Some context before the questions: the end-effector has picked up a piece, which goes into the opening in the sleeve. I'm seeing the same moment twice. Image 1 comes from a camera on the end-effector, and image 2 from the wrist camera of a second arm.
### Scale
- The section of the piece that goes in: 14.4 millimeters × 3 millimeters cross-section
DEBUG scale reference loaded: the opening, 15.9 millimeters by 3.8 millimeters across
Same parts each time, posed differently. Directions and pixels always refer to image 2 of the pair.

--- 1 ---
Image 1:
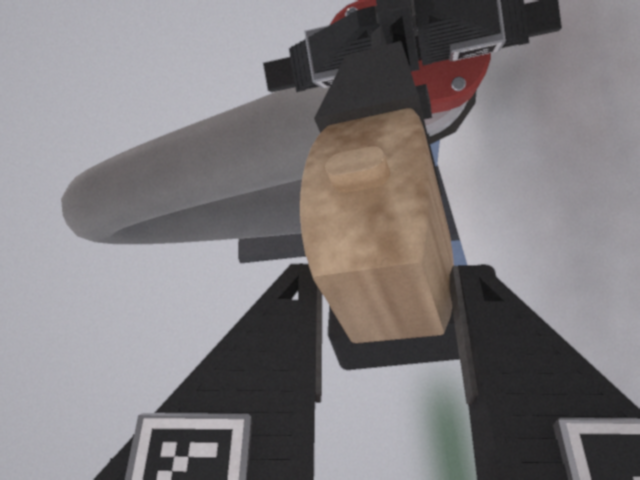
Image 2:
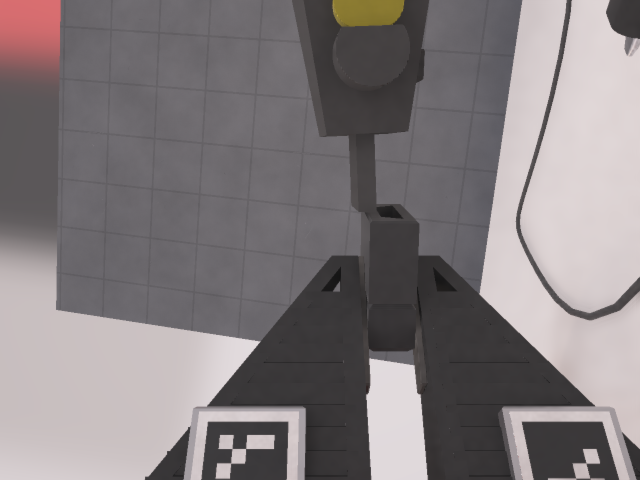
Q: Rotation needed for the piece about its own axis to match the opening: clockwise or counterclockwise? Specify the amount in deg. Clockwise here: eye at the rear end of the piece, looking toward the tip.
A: clockwise, 3.7 degrees

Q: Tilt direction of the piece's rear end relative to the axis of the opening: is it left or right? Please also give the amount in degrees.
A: left, 2.9 degrees

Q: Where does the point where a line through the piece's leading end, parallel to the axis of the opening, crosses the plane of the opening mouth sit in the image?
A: [362, 211]

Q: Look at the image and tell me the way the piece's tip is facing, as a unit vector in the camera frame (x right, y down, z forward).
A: [0.05, 0.98, 0.17]

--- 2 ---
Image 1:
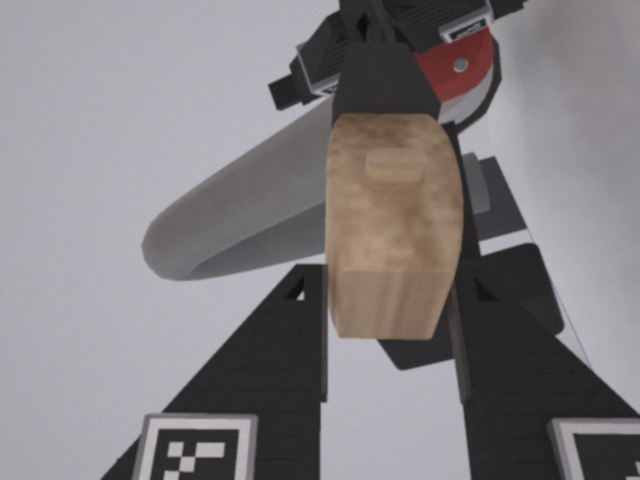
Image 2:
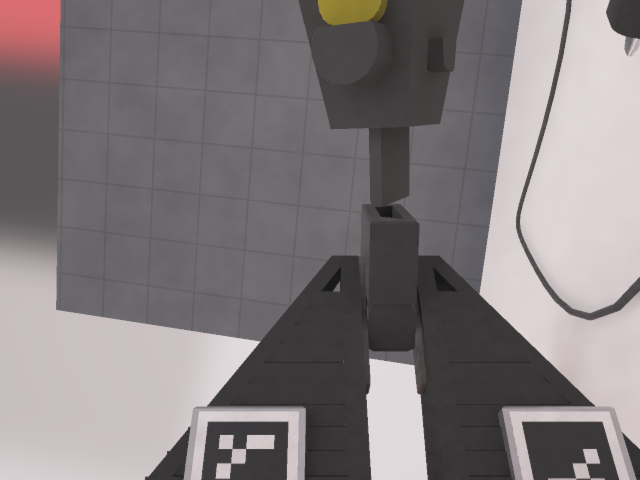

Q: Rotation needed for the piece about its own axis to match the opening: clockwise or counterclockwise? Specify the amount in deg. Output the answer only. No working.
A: counterclockwise, 28.1 degrees

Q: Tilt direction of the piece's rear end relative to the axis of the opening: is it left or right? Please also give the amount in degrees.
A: left, 2.3 degrees

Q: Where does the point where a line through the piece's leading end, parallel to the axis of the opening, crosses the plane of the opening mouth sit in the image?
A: [388, 211]

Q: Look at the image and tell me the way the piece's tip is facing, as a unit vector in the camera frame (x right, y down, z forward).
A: [0.04, 0.98, 0.21]
